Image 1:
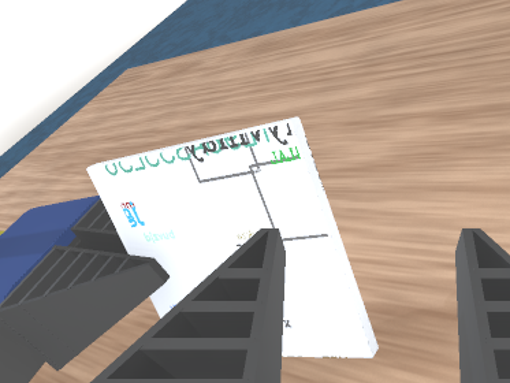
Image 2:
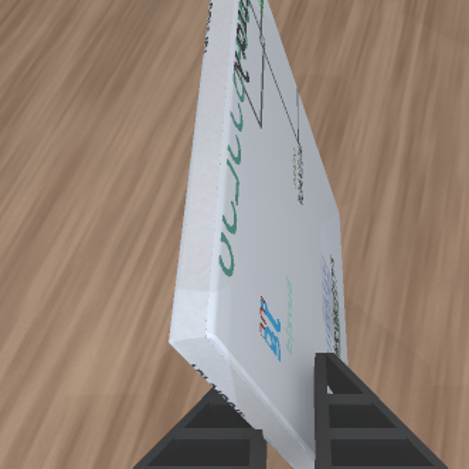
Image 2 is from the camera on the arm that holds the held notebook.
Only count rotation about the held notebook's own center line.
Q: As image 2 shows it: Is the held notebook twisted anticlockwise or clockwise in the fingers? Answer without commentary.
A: anticlockwise
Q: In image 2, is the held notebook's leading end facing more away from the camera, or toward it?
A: away
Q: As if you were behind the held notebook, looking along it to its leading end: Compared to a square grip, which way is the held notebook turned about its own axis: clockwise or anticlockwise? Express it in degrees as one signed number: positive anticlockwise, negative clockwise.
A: 17
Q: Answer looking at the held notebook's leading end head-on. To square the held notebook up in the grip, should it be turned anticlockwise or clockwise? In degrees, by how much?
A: anticlockwise, 17°
